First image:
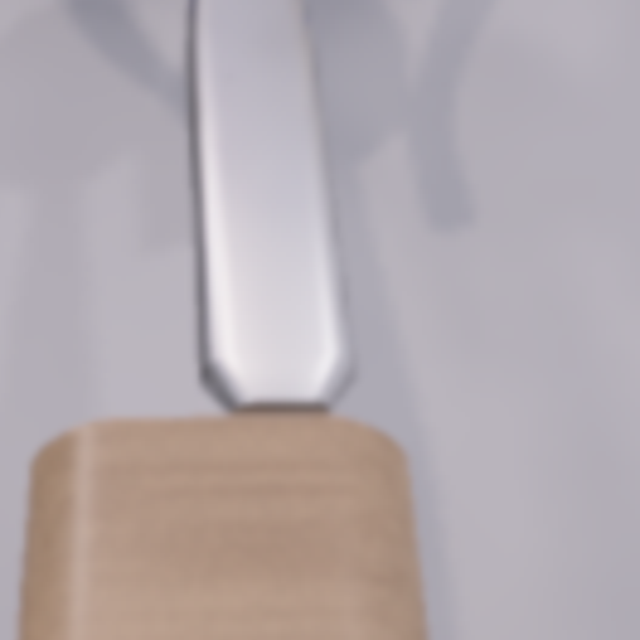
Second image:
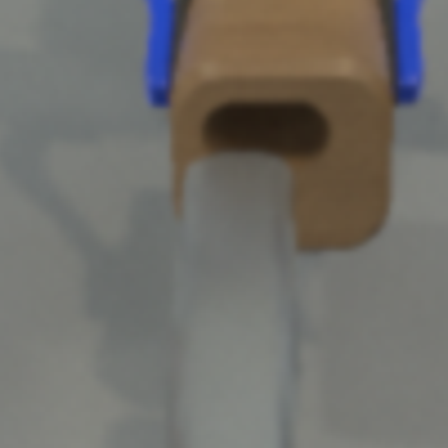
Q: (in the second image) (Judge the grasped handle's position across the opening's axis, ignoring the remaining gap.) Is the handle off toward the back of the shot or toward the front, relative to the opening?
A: Toward the back
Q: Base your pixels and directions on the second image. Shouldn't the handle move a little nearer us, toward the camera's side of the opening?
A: Yes
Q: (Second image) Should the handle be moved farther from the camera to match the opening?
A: No
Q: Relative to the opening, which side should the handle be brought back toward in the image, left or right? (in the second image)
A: Right
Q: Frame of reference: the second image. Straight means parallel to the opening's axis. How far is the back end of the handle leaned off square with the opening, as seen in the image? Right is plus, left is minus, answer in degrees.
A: 1.5°
